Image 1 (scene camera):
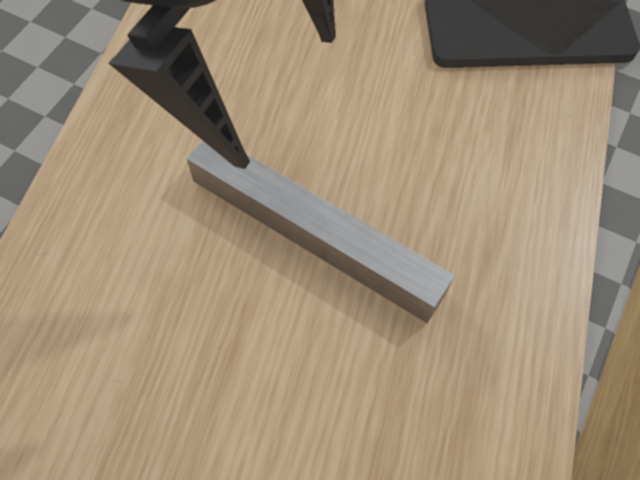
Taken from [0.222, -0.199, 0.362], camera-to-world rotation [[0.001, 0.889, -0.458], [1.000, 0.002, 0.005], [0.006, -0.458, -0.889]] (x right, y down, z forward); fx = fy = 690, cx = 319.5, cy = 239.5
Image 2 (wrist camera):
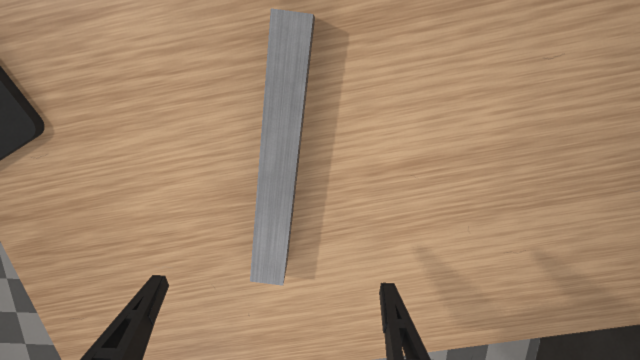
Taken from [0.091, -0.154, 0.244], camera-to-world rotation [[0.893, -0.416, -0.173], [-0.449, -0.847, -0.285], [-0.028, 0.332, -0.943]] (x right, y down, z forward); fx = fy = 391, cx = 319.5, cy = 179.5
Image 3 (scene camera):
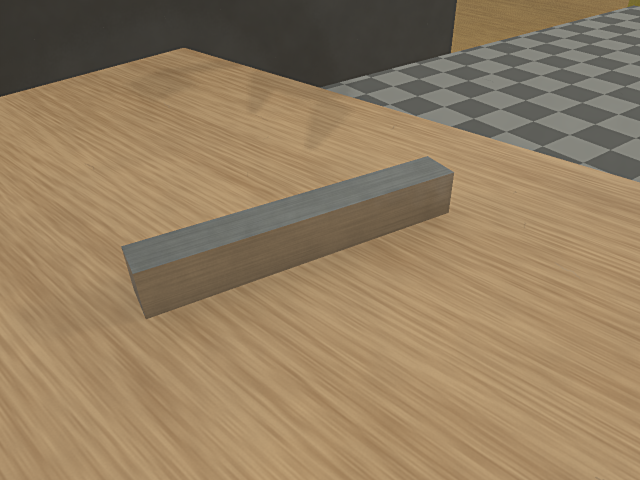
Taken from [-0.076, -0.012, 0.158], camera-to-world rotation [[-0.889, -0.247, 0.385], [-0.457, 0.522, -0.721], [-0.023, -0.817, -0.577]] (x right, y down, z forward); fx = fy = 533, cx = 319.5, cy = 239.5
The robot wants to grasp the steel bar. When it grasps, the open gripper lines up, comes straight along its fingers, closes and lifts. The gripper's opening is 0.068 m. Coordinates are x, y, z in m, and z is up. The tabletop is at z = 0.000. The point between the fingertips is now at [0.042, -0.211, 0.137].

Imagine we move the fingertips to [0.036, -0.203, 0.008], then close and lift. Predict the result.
It's held firmly, and lifts cleanly.

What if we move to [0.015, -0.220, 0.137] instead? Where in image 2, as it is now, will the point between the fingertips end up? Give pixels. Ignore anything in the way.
[216, 334]

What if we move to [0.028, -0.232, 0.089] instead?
[282, 268]

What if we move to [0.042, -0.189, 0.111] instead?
[254, 197]

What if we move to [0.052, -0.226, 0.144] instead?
[322, 323]

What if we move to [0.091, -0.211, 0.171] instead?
[451, 291]

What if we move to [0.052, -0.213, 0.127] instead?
[305, 261]

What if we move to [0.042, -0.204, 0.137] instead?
[263, 268]
